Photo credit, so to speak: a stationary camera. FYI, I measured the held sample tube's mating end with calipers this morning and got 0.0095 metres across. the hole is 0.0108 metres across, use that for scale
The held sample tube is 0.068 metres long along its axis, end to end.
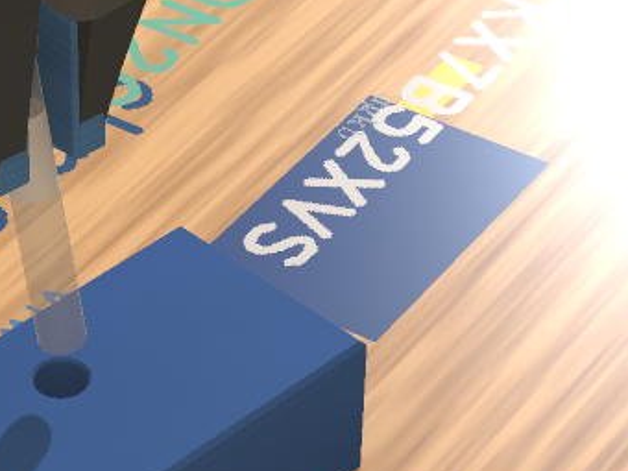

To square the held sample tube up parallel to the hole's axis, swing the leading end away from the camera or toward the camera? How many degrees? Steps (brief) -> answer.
Leading end at (63, 342)
30 mm back along its center line: (37, 207)
If it were straight, that would be at (58, 220)
The difference has a component of 16.5 px away from the camera
At about 3.36 px/mm, that's 16.5 / 3.36 = 4.9 mm
Its upper end leans asin(4.9 / 30) = 9° that way, so its leading end points toward the camera
=> 9° away
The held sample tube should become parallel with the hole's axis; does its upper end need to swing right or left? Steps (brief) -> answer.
Leading end at (63, 342)
30 mm back along its center line: (37, 207)
If it were straight, that would be at (58, 220)
The difference has a component of 20.2 px left
At about 5.39 px/mm, that's 20.2 / 5.39 = 3.7 mm
Its upper end leans asin(3.7 / 30) = 7° that way, so its leading end points right
=> Right
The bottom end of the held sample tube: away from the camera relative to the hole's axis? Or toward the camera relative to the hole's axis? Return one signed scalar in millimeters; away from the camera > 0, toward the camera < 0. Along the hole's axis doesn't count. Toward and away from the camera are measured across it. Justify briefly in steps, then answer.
Leading end at (63, 342), hole at (60, 377)
Gap along the axis ≈ 8.7 mm
Pushed straight in, it lands at (64, 376)
Its miss has a component of 1.4 px away from the camera
Scale that way ≈ 3.44 px/mm
Offset = 1.4 / 3.44 = 0.4 mm
=> 0.4
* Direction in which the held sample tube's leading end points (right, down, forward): [0.18, 0.84, 0.51]
